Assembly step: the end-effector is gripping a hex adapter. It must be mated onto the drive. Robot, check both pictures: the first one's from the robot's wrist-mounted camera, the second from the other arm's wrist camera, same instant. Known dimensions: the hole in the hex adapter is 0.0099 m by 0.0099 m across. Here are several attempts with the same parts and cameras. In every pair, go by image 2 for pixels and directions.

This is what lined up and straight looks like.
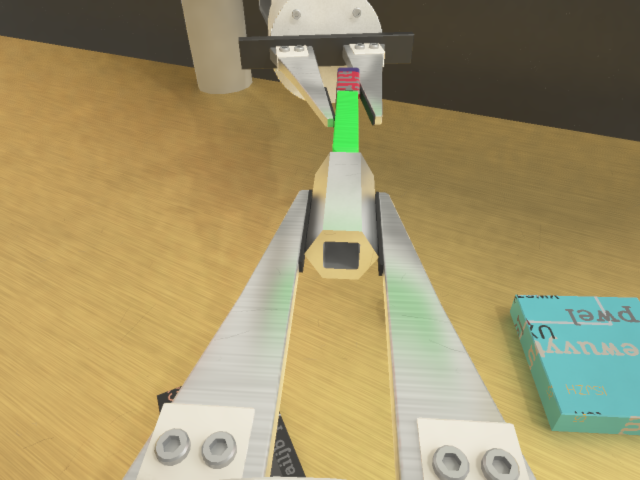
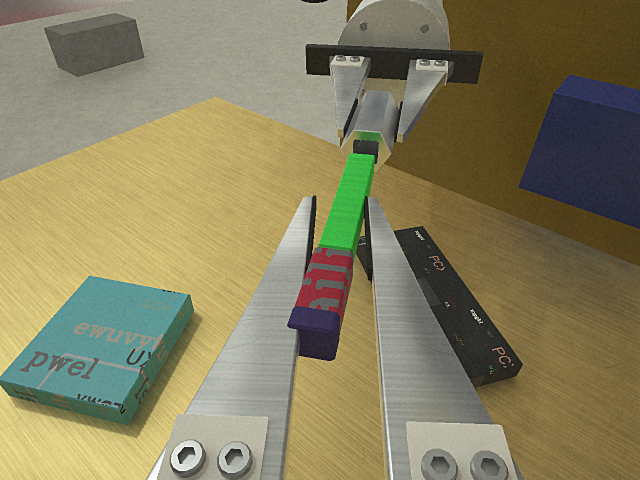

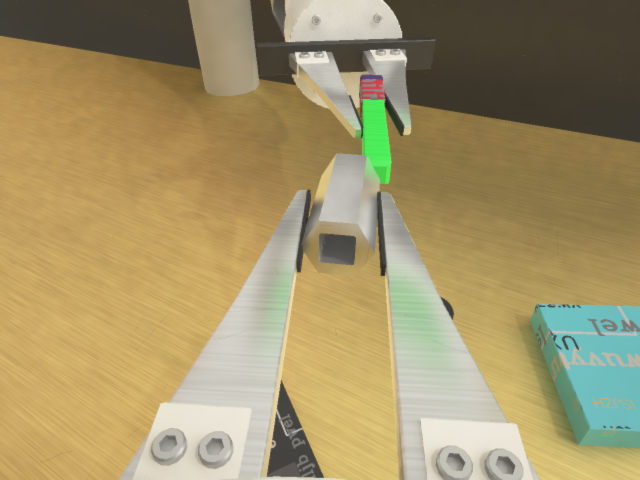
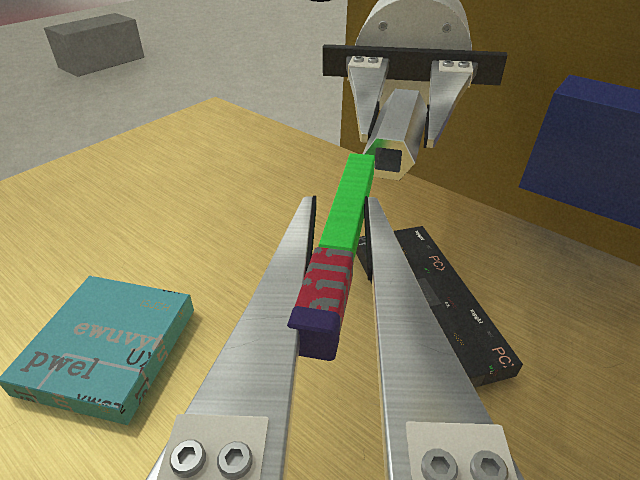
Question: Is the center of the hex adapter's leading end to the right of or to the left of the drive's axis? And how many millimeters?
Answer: Right, 9.1 mm

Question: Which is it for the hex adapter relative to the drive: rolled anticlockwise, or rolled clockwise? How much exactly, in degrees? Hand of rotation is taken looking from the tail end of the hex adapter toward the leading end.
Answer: 0.0°

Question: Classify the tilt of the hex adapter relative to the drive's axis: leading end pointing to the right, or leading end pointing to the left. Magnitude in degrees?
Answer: Left, 3.9°

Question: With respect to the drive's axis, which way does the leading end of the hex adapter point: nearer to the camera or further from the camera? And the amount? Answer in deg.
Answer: Further, 5.0°
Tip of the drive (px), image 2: [362, 163]
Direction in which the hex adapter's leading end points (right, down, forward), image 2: [-0.29, 0.66, -0.69]
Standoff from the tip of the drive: 3.5 mm
